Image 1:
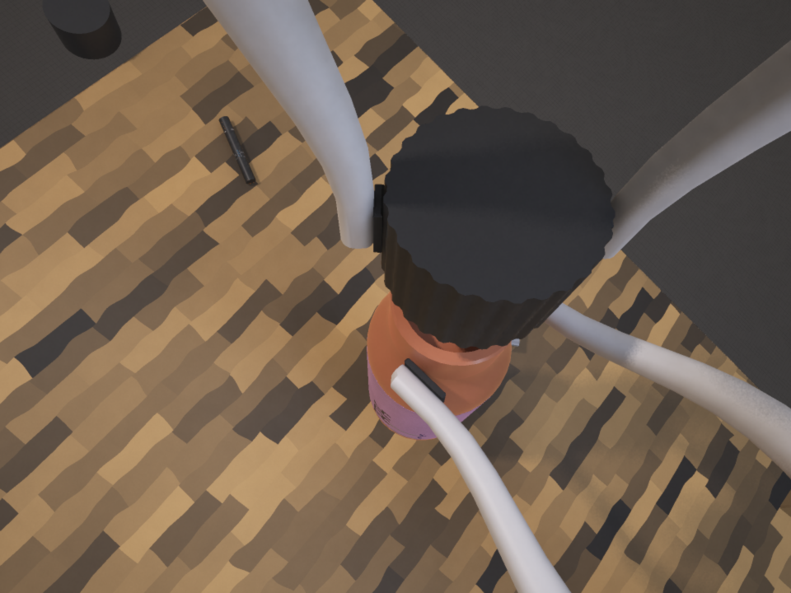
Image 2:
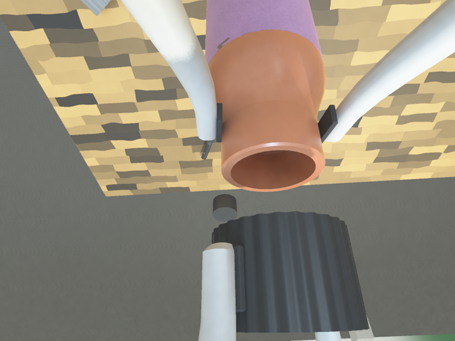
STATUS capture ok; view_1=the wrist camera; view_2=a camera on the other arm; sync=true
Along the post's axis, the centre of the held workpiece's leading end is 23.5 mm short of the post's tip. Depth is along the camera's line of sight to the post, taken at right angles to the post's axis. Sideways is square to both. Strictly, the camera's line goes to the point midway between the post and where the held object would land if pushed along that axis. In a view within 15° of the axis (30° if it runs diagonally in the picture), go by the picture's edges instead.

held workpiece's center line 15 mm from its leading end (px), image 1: (484, 231)
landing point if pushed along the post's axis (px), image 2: (271, 172)
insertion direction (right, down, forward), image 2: [-0.02, -0.89, 0.47]
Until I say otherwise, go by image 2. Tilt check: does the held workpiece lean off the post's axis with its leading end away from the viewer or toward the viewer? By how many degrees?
0°
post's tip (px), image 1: (456, 299)
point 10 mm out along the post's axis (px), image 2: (274, 196)
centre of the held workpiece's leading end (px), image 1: (471, 262)
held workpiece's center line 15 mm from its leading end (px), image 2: (281, 279)
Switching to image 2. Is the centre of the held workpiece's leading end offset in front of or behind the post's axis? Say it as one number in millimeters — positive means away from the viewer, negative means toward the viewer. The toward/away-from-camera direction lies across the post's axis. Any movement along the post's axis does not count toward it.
0
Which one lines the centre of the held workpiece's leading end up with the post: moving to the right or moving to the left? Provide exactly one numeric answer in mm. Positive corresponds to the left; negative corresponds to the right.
-1
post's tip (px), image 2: (272, 172)
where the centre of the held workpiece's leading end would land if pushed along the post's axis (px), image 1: (456, 297)
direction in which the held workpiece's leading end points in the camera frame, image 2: [-0.02, -0.89, 0.46]
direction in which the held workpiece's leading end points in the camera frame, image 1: [-0.04, 0.38, 0.92]
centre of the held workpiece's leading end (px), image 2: (277, 233)
